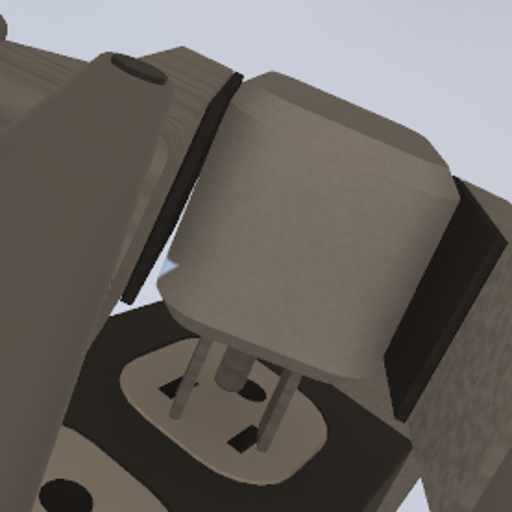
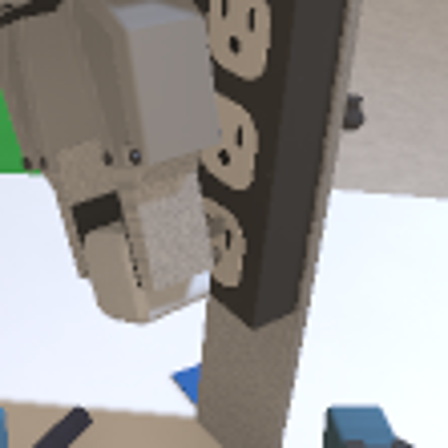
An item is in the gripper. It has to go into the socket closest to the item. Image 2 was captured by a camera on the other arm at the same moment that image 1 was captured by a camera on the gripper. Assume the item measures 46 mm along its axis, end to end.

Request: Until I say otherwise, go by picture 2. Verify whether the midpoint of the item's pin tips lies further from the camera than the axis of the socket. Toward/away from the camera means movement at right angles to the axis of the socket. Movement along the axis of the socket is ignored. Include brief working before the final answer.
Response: Picture 2: tip at (215, 237), socket at (215, 242)
Picture 1: tip at (223, 404), socket at (230, 401)
Let g be the gap along the axis, d the offset away from picture 2's camera, and s the offset downward in picture 2
s ≈ -2.0 mm
In picture 2 it looks -0.6 mm out along the axis: 0.83 g + 0.55 d = -0.6
In picture 1 it looks -0.7 mm across the axis (right is positive): 0.92 d - 0.4 s = -0.7
Solving: g = 0.4 mm, d = -1.6 mm
Answer: No
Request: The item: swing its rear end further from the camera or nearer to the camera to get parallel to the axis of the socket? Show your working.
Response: If it were straight, the item would be seen about 56° from end-on
It's seen about 54° from end-on
Its rear end leans 56 - 54 = 2° nearer to the camera, so its tip points further from the camera
Answer: Further
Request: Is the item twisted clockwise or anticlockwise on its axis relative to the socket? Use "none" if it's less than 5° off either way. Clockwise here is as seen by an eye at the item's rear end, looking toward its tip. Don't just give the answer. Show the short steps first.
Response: Across its tip, its midline runs from (210, 215) to (220, 258)
Matched to the socket, that would run from (217, 217) to (213, 255)
So it's rolled about 27° anticlockwise
Answer: Anticlockwise
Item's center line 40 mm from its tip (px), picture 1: (333, 158)
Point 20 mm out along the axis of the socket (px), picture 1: (287, 288)
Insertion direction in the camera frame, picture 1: [-0.44, 0.87, 0.22]
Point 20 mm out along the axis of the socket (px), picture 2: (170, 259)
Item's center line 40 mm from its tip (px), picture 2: (124, 274)
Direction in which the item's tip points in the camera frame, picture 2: [0.78, -0.40, 0.48]
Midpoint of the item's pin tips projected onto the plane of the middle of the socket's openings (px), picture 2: (216, 236)
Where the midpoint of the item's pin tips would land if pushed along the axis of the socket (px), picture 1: (222, 406)
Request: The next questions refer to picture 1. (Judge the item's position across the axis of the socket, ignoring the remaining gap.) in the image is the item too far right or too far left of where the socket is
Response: too far left
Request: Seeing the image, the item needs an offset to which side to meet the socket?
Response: The right
